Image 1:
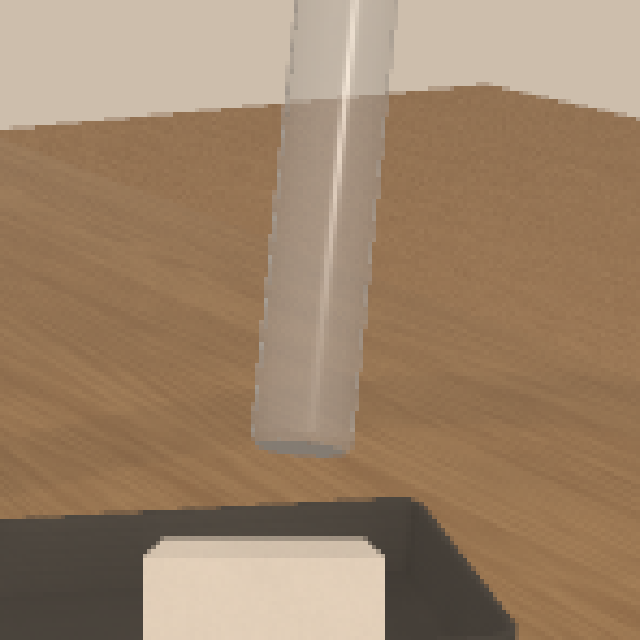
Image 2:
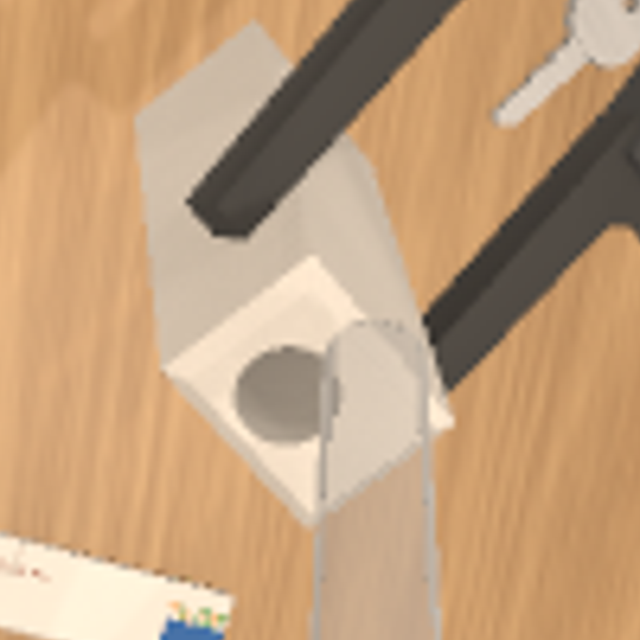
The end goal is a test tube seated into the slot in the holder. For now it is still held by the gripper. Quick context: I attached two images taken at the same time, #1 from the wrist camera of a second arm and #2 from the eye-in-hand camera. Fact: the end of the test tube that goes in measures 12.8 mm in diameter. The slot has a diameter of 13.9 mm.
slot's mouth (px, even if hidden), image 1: (286, 541)
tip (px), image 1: (300, 448)
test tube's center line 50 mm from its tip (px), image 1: (341, 52)
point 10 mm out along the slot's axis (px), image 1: (286, 466)
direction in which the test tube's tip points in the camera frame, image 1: [-0.10, 0.99, 0.01]
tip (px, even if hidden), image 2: (374, 364)
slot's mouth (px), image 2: (288, 396)
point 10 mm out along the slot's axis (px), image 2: (295, 433)
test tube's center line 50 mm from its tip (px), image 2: (375, 563)
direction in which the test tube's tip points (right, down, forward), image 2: [-0.01, -0.56, 0.83]
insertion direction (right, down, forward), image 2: [-0.12, -0.59, 0.80]
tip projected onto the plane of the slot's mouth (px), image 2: (364, 325)
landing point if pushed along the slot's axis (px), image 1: (300, 538)
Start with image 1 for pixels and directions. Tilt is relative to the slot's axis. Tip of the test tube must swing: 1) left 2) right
2
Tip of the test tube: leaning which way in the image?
Left
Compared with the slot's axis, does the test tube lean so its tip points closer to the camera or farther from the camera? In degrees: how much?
closer, 4 degrees
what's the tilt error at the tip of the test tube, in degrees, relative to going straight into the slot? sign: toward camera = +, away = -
+4°
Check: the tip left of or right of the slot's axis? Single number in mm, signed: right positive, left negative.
2
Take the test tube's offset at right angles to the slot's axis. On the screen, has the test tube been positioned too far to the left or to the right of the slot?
It has been positioned too far to the right.
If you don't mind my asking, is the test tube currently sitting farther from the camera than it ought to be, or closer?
closer
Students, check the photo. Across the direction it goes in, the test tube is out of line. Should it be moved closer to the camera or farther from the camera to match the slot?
Farther
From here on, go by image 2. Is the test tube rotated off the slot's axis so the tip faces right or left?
right
